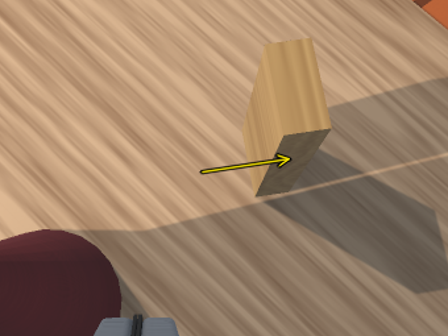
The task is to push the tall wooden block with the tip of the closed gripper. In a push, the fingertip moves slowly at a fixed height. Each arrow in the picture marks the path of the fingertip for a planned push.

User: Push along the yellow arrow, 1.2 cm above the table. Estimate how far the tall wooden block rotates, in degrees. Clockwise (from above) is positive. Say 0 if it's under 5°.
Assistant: -63
